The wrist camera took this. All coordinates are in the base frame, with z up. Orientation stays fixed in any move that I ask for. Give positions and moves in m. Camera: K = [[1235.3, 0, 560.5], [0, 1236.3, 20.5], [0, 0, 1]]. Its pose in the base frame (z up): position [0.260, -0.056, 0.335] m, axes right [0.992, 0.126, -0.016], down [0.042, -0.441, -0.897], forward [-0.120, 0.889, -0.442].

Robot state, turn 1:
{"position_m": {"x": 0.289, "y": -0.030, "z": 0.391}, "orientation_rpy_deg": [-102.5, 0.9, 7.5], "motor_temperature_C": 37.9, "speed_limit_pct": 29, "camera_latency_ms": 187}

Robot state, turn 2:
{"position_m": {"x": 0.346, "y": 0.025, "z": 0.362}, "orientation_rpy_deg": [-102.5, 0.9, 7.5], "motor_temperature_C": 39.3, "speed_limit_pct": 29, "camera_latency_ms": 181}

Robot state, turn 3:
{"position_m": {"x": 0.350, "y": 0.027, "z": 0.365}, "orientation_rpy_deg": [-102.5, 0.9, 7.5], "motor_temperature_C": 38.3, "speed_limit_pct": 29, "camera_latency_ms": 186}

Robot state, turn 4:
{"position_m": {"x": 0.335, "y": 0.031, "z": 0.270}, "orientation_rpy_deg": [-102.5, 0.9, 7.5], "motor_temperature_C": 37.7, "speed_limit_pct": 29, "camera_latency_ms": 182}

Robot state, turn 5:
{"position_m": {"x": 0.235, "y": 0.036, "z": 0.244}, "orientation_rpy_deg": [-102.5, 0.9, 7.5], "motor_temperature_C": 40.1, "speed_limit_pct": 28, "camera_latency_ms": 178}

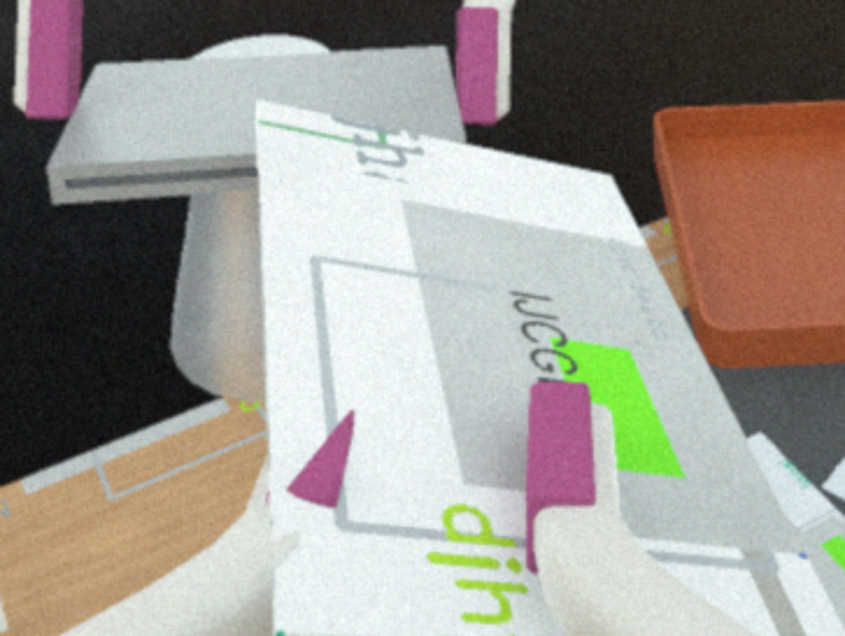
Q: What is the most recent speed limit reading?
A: 28%
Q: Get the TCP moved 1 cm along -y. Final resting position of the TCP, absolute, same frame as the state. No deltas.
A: {"x": 0.235, "y": 0.026, "z": 0.244}
